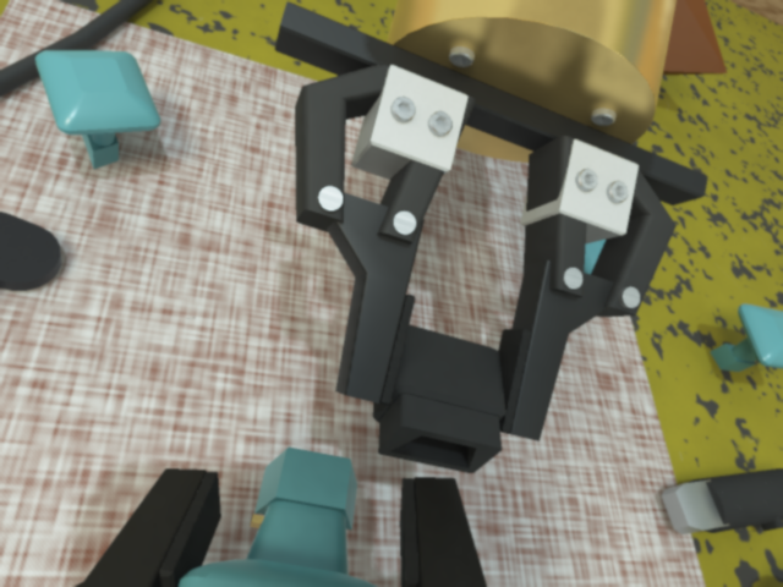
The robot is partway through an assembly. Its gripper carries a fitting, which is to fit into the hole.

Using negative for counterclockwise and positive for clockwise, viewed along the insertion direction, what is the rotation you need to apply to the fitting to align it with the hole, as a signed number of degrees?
+8°
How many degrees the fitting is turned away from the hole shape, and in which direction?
8° counterclockwise
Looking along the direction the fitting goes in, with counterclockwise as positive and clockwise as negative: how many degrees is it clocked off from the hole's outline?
8°
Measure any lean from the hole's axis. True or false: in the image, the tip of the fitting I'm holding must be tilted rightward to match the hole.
False
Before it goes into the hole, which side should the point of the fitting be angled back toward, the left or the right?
It should be angled back toward the left.
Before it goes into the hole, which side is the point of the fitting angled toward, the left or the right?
It's angled toward the right.
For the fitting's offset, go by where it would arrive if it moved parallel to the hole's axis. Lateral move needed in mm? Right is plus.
23 mm
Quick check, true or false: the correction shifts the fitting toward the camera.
False
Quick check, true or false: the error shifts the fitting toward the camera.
True
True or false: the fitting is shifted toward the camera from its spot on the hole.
True
